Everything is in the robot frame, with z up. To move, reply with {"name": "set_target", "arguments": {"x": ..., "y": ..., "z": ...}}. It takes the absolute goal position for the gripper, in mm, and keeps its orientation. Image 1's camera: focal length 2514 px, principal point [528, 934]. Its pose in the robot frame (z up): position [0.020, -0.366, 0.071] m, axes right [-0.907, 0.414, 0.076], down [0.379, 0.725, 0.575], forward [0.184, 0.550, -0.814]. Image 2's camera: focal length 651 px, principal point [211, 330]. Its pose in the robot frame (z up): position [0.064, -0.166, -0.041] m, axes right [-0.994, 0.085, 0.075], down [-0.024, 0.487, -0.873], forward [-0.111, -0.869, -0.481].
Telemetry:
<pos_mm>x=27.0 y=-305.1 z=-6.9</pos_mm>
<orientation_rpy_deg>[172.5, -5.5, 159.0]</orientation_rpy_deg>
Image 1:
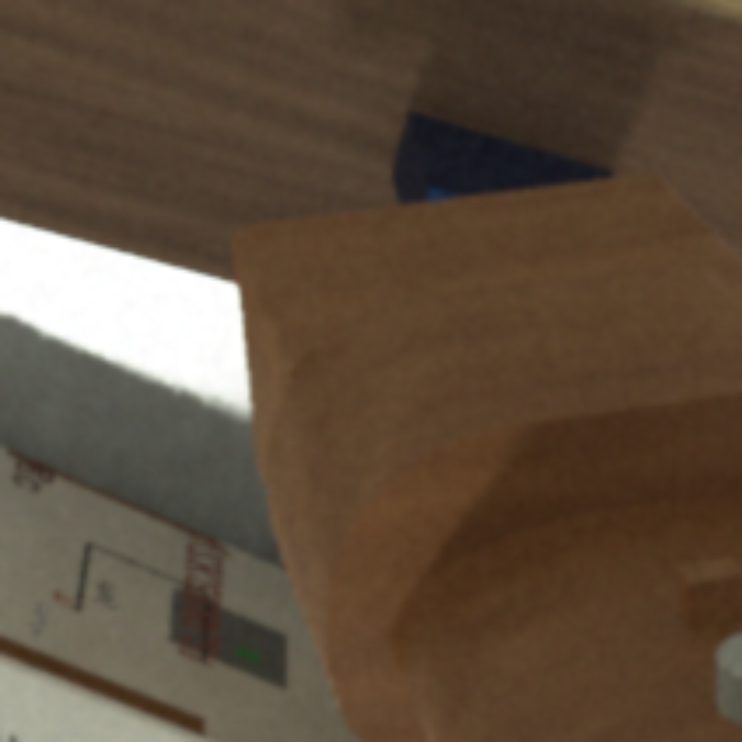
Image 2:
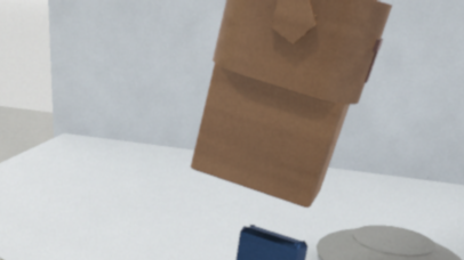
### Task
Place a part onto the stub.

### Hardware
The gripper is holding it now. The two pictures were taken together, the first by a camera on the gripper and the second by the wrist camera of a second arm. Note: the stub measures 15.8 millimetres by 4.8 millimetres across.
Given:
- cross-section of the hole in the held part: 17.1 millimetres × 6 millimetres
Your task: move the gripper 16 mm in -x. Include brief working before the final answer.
Now at x=27.0 y=-305.1 z=-6.9
Move by x=-16.0 y=0.0 z=0.0
x: 27.0 - 16.0 = 11.0
y: -305.1 + 0.0 = -305.1
z: -6.9 + 0.0 = -6.9
Answer: {"name": "set_target", "arguments": {"x": 11.0, "y": -305.1, "z": -6.9}}
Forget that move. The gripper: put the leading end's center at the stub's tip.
{"name": "set_target", "arguments": {"x": 22.0, "y": -302.8, "z": -18.6}}
